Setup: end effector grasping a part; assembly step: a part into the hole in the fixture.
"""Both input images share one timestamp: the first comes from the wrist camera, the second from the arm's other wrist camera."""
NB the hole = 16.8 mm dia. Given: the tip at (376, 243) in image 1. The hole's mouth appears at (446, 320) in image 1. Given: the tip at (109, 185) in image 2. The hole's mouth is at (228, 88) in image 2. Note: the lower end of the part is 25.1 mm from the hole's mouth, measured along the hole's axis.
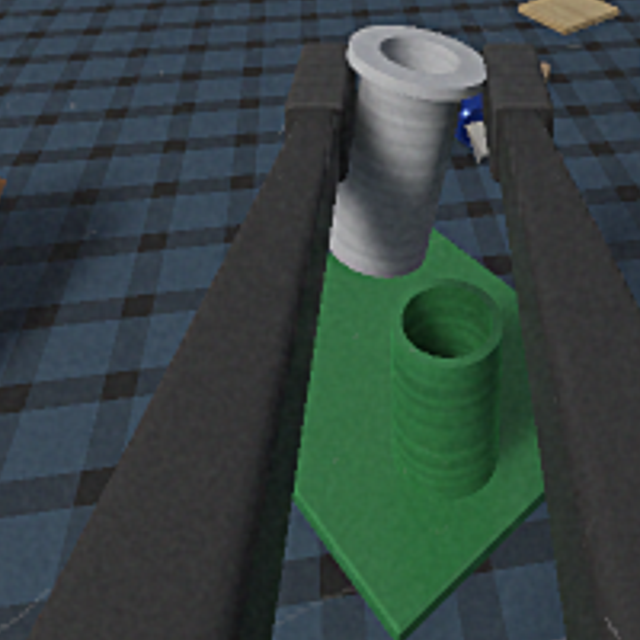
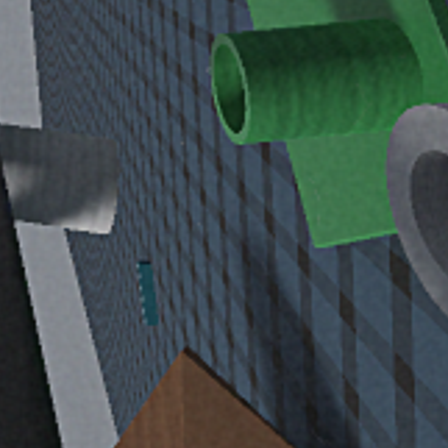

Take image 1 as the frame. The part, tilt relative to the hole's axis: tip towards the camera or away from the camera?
Towards

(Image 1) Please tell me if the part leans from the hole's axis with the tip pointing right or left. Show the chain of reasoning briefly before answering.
Tip at (376, 243)
30 mm back along its center line: (414, 75)
If it were straight, that would be at (374, 79)
The difference has a component of 40.5 px right
At about 6.4 px/mm, that's 40.5 / 6.4 = 6.3 mm
Its tail end leans asin(6.3 / 30) = 12° that way, so its tip points left
=> Left

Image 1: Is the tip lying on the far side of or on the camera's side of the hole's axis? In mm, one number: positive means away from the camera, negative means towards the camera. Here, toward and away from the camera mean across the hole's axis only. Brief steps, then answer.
Image 1: tip at (376, 243), hole at (446, 320)
Image 2: tip at (109, 185), hole at (228, 88)
Let g be the gap along the axis, d the offset away from image 1's camera, and s the offset to the right in image 1
s ≈ -12.2 mm
In image 1 it looks 10.8 mm out along the axis: 0.72 g + 0.69 d + 0.03 s = 10.8
In image 2 it looks 22.9 mm out along the axis: 0.95 g + 0.27 d - 0.13 s = 22.9
Solving: g = 25.4 mm, d = -10.3 mm
=> -10.3

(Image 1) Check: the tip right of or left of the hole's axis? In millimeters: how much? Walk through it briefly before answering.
Tip at (376, 243), hole at (446, 320)
Gap along the axis ≈ 25.1 mm
Pushed straight in, it lands at (378, 365)
Its miss has a component of 68.1 px left
Scale that way ≈ 5.61 px/mm
Offset = 68.1 / 5.61 = 12.1 mm
=> 12.1 mm left
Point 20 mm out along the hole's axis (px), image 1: (447, 227)
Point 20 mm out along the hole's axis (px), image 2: (122, 98)
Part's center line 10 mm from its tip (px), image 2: (54, 177)
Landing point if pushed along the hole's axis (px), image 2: (248, 173)

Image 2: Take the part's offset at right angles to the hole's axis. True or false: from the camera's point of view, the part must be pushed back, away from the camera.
True

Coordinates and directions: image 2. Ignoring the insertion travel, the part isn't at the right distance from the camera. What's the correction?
Move it farther from the camera.
